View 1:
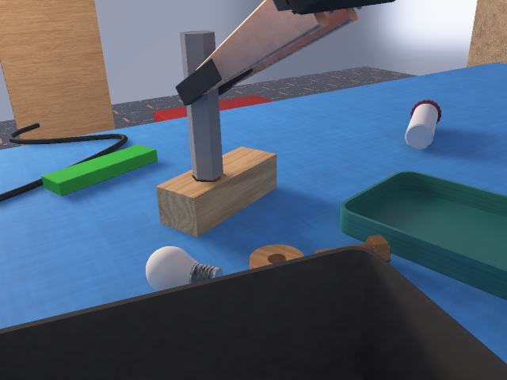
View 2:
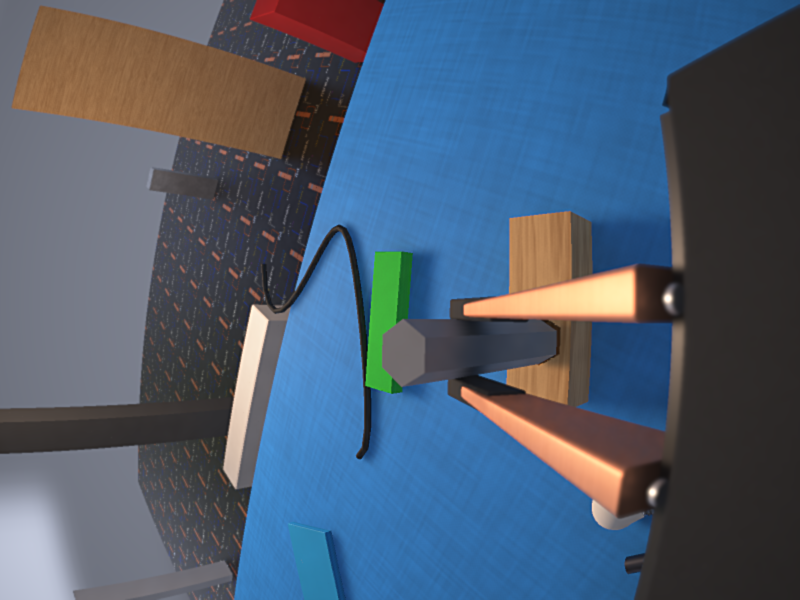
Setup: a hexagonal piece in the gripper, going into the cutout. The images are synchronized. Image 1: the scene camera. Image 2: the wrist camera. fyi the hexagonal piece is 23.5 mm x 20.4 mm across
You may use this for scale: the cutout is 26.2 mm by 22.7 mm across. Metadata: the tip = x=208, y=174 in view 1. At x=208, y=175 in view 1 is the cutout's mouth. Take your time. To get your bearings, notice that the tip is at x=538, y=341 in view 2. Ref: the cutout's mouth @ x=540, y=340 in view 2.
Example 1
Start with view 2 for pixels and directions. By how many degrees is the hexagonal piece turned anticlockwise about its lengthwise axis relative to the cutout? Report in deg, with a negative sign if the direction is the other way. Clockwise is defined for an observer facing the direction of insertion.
0
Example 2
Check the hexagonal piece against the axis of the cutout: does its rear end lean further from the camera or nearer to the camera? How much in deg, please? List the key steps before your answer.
Tip at x=538, y=341
50 mm back along its center line: x=486, y=346
If it were straight, that would be at x=485, y=346
The difference has a component of 0.4 px nearer to the camera
At about 1.92 px/mm, that's 0.4 / 1.92 = 0.2 mm
Its rear end leans asin(0.2 / 50) = 0° that way
So: 0 deg
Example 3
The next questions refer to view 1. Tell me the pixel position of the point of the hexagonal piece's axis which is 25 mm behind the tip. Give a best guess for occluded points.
x=205, y=142
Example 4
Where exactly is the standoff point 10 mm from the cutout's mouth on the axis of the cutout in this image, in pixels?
x=207, y=163
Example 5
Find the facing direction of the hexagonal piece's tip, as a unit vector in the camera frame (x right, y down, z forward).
[0.03, 0.91, 0.42]
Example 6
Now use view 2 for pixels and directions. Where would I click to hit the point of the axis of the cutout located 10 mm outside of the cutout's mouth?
x=531, y=340
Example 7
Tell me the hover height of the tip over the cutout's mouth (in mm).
1.3
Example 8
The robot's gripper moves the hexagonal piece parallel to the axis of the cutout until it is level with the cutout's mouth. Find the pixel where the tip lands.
x=539, y=341
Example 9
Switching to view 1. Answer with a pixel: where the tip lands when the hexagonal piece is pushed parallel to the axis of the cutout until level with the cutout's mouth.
x=208, y=176
